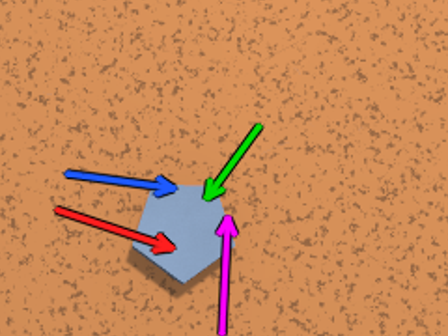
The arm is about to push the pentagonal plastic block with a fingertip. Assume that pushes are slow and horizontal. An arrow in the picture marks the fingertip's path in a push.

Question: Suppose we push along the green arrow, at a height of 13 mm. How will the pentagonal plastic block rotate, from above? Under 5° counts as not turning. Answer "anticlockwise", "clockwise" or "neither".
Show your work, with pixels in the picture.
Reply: The push goes from (259, 126) to (207, 197).
In the picture, it goes mostly down.
The center of mass is at (183, 230).
The push's line passes through the center of mass.
Pushing down, through the center of mass, slides it with almost no turn.
Answer: neither
